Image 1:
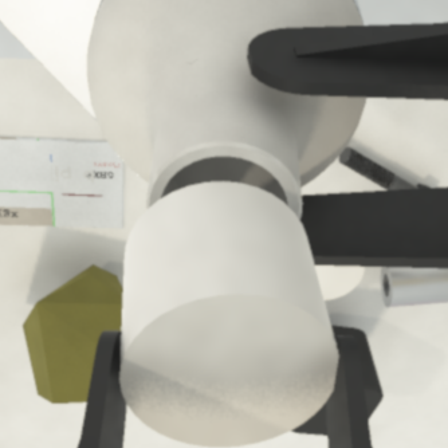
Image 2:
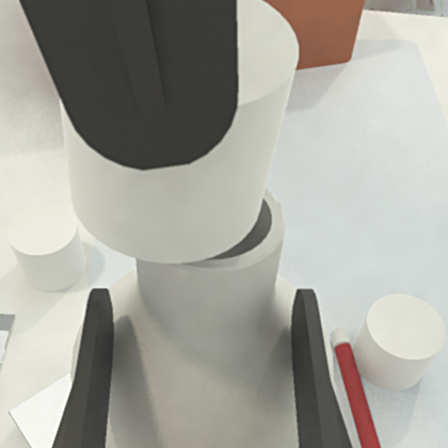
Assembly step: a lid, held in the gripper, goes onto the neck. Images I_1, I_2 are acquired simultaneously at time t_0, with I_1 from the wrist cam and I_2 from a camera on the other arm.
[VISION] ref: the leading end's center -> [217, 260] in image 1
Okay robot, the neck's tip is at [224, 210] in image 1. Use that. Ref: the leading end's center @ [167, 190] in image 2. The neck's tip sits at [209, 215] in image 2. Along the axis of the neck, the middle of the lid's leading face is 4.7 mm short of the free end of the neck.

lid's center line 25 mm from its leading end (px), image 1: [228, 359]
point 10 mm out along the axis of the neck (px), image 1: [222, 247]
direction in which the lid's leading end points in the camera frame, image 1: [-0.08, -0.67, 0.74]
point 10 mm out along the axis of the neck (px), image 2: [211, 169]
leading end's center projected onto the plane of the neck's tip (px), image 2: [167, 211]
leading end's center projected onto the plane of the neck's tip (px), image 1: [217, 243]
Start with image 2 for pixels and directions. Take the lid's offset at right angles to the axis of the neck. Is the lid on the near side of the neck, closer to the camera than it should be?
No
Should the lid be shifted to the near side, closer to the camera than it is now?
Yes
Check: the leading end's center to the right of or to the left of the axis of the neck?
left
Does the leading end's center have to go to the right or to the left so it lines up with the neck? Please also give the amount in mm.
right, 7 mm
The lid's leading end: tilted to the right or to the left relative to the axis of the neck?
left
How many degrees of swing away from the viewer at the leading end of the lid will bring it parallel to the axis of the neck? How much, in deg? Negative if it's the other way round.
-5
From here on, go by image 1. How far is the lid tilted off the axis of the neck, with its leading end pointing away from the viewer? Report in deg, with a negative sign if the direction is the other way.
4
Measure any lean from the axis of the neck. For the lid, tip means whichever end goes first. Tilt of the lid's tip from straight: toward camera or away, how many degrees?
Away, 4°
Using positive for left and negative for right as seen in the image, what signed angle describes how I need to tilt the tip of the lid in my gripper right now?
-5°
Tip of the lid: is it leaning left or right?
Left.
